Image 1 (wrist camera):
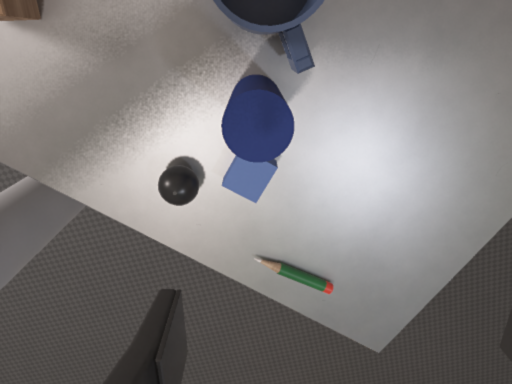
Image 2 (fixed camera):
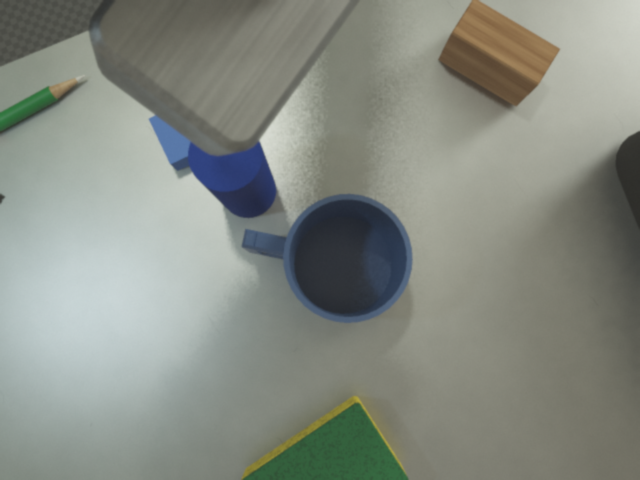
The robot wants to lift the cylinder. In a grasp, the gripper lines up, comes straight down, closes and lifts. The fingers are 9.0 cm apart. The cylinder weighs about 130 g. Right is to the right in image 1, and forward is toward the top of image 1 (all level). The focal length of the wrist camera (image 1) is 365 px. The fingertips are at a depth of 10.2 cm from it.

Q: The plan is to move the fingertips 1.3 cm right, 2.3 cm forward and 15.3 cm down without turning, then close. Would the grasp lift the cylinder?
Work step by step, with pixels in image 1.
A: Open fingertips: (243, 123) and (383, 122)
Their height above the table: 8.0 cm
Way in: a finger hits the cylinder at (241, 150).
Answer: No
